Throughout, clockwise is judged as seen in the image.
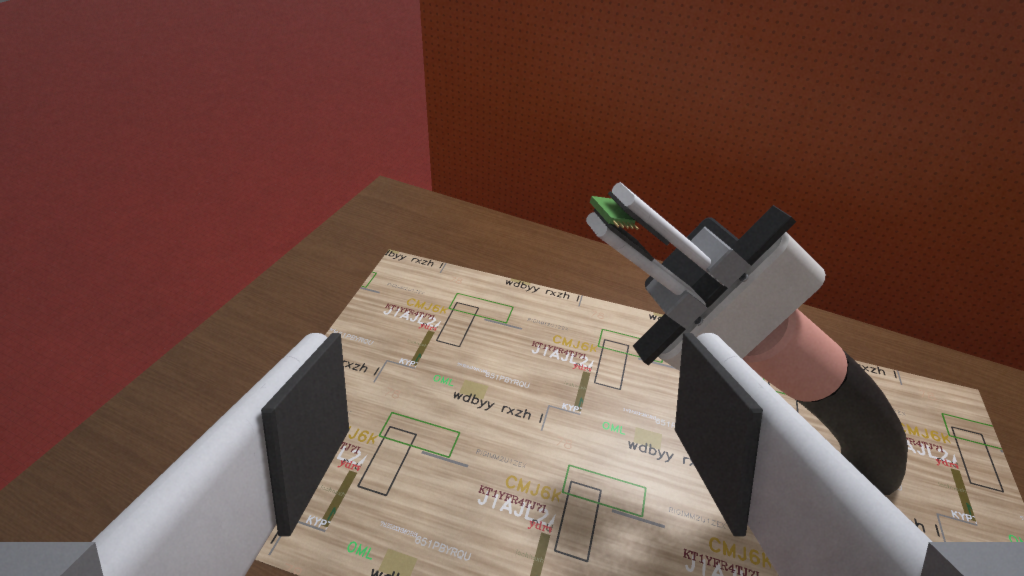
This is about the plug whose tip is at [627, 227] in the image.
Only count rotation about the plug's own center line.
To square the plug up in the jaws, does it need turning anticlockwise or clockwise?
clockwise
